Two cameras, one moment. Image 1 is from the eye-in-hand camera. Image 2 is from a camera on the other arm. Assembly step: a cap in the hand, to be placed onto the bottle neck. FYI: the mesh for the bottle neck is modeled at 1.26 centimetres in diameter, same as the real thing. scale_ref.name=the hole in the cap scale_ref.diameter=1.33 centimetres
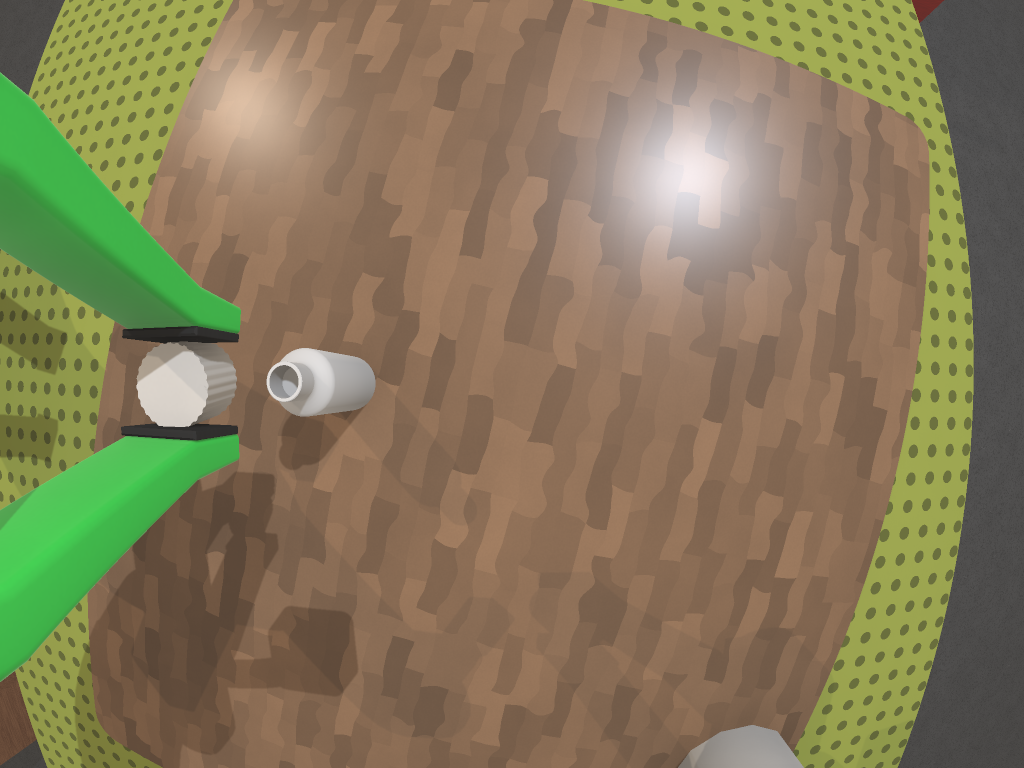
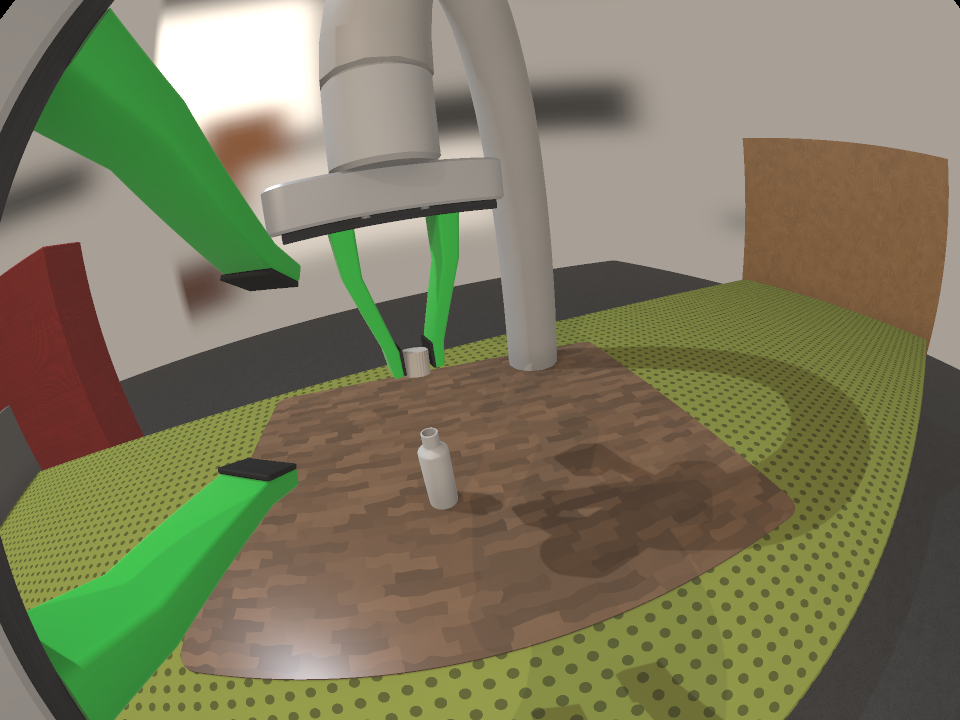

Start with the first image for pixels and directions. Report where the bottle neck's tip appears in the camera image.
(283, 381)
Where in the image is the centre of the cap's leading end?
(202, 379)
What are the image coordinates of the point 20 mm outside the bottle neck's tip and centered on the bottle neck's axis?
(253, 381)
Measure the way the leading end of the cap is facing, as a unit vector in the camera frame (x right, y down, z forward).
[-0.12, -0.09, 0.99]
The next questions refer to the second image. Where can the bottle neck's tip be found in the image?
(429, 432)
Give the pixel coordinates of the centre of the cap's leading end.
(417, 373)
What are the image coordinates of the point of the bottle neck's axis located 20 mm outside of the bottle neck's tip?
(423, 408)
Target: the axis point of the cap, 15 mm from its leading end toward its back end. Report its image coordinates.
(414, 351)
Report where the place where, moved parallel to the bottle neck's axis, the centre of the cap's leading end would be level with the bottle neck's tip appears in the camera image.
(428, 432)
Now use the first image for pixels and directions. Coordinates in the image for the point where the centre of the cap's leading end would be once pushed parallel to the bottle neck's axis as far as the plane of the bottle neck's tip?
(283, 381)
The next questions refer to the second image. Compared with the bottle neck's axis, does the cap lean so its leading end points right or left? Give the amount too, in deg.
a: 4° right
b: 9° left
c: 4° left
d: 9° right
c
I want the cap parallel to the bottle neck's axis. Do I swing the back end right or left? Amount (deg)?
left, 4°
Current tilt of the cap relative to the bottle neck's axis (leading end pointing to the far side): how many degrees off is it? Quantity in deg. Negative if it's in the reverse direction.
-9
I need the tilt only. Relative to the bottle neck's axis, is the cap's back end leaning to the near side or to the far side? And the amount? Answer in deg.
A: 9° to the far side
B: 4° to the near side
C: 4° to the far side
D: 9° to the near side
A
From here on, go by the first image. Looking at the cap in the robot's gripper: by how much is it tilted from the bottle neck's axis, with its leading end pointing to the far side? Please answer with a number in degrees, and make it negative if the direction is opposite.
8
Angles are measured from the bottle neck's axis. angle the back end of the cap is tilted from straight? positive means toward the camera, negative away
+8°
